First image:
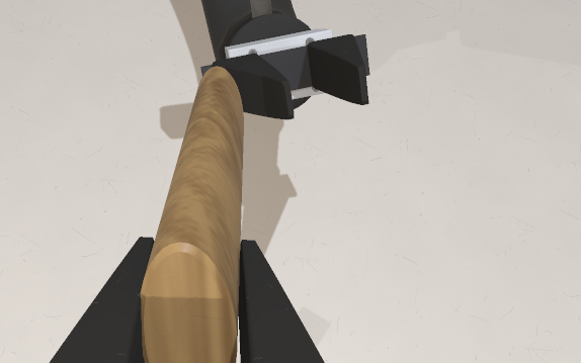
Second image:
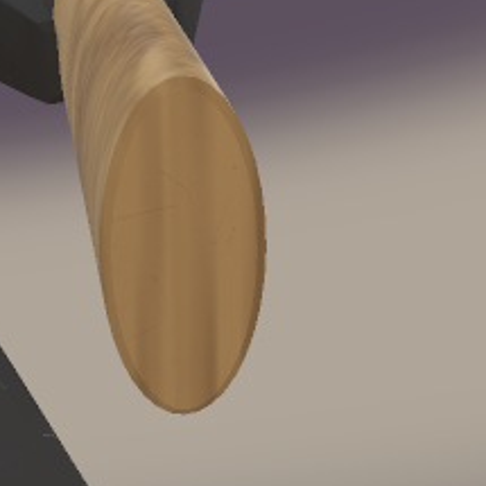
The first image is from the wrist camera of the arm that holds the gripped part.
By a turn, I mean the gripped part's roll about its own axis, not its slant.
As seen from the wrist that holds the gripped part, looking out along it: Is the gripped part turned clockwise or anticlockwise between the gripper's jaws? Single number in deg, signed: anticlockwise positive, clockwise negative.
+5
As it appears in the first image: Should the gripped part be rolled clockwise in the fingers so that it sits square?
yes
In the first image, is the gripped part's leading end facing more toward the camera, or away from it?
away
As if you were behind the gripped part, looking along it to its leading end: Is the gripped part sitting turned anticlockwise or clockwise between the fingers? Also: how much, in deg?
anticlockwise, 5°
